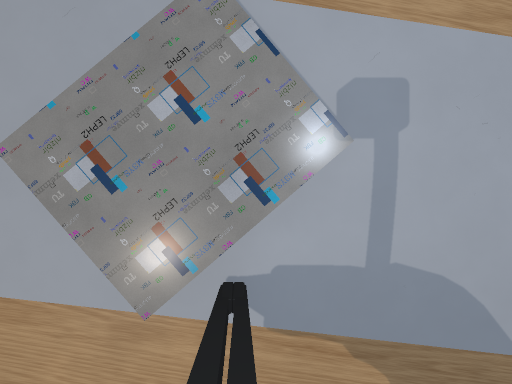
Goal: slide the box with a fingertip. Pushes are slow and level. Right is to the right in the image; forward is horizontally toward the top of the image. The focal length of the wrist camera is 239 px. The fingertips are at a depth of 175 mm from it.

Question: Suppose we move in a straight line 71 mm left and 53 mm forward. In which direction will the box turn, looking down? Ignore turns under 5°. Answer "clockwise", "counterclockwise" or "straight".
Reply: clockwise

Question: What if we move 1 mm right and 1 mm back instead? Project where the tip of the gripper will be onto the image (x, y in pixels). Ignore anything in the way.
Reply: [235, 290]

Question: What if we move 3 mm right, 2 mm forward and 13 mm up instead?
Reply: [236, 293]

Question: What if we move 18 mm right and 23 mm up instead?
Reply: [259, 302]
